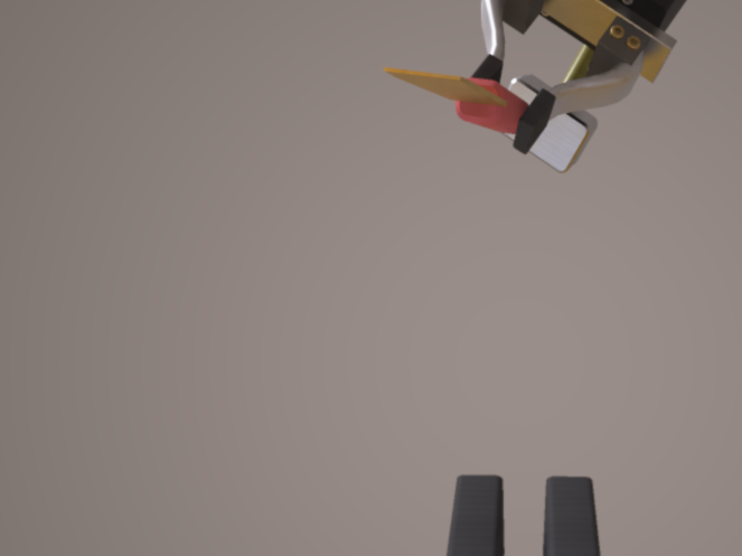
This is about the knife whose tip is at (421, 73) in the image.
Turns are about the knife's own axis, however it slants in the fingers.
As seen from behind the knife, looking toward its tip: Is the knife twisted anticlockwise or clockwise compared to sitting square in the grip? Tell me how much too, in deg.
24° clockwise
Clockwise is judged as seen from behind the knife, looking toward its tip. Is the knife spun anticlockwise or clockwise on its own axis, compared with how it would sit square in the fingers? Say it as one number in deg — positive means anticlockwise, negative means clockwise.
-24
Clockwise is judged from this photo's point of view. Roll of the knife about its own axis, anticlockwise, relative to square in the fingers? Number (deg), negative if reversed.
24
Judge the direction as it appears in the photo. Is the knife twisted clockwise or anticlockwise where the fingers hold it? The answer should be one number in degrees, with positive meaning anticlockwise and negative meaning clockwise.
24
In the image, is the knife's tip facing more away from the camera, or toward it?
Toward
